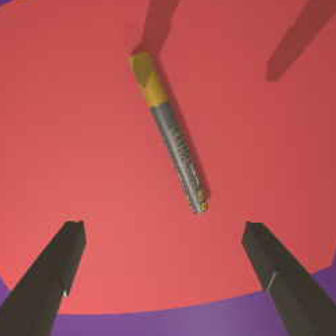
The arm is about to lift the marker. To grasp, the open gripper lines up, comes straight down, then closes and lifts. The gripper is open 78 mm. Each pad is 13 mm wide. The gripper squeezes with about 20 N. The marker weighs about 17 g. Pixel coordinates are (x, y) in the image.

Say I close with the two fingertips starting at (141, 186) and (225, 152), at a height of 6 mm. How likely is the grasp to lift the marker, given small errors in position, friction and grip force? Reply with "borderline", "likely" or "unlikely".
likely
